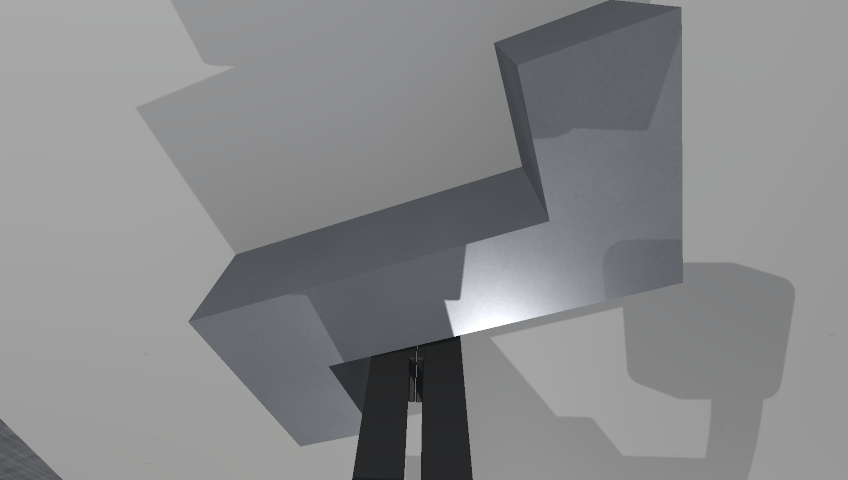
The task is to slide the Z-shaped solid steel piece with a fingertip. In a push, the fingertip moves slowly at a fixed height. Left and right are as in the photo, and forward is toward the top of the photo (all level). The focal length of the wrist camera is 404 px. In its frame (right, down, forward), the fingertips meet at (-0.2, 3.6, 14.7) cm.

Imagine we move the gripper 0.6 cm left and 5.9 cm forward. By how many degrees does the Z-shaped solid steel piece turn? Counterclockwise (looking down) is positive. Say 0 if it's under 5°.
-21

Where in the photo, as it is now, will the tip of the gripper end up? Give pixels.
(394, 190)

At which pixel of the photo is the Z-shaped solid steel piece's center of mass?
(425, 266)
